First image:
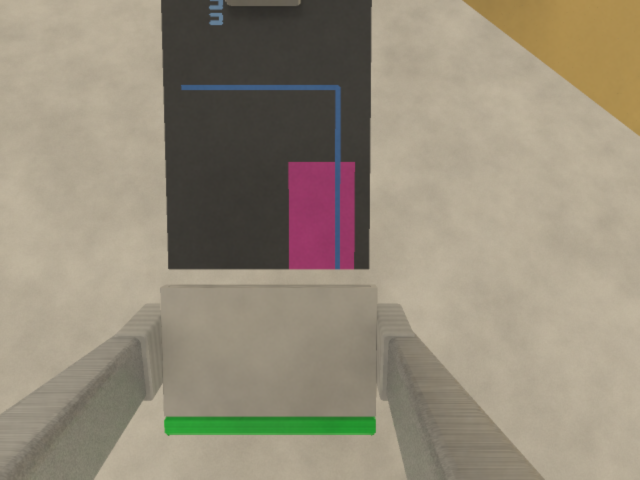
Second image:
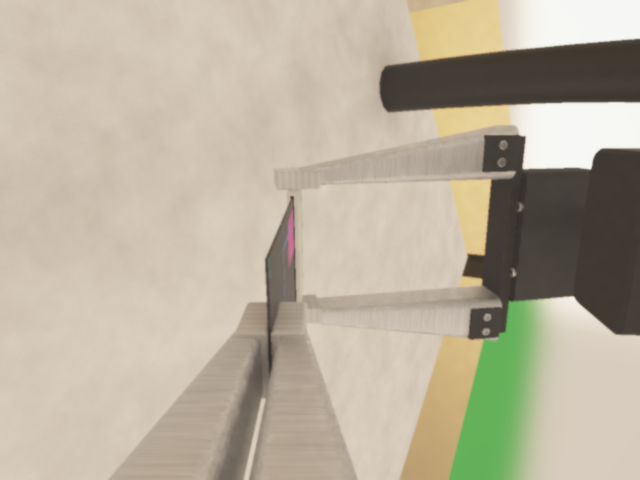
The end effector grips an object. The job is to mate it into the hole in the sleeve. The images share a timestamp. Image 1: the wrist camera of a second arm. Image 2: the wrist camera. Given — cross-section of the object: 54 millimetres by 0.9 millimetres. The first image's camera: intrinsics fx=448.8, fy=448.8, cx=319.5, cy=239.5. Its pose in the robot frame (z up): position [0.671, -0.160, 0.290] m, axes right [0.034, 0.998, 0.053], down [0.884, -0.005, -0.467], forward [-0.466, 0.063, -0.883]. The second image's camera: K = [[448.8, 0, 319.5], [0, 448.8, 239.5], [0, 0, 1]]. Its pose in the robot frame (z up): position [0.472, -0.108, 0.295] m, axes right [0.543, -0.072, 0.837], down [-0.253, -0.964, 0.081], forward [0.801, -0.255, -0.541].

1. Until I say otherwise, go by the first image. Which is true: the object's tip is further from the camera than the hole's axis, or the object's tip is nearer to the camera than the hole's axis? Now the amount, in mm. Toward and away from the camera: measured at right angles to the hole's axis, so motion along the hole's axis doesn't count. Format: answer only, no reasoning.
nearer, 0.1 mm
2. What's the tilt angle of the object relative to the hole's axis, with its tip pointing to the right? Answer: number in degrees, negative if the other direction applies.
0
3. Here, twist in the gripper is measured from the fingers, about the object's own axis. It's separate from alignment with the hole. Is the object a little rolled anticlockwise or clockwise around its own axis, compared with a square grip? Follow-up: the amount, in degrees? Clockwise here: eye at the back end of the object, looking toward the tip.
0°
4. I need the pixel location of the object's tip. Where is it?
(269, 269)
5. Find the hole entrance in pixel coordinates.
(269, 286)
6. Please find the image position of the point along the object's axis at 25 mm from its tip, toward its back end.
(268, 175)
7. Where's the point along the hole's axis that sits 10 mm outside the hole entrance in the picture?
(269, 249)
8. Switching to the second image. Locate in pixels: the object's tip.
(293, 259)
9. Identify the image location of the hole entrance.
(293, 256)
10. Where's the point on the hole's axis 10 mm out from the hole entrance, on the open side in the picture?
(292, 263)
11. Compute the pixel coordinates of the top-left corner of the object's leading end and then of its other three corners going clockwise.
(290, 202), (292, 202), (295, 313), (293, 313)
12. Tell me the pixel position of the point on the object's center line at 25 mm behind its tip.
(288, 279)
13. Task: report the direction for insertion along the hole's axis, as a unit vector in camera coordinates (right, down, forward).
[0.01, -0.26, 0.97]
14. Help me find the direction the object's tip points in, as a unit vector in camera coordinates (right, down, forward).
[0.01, -0.26, 0.97]
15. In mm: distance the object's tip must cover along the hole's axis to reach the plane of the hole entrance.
4.6 mm
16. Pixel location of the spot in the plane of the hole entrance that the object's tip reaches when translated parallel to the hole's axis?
(293, 256)
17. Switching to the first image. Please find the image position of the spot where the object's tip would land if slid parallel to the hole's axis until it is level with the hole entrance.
(269, 286)
